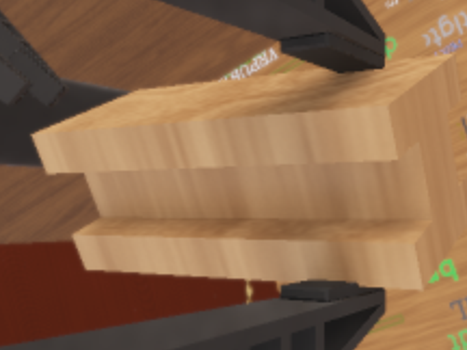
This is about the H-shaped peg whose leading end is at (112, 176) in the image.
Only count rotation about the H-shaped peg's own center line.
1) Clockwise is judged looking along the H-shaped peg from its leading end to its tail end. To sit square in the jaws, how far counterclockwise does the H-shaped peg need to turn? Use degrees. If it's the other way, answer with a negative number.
+25
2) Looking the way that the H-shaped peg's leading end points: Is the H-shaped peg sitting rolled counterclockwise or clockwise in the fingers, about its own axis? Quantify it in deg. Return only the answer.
Counterclockwise, 25°
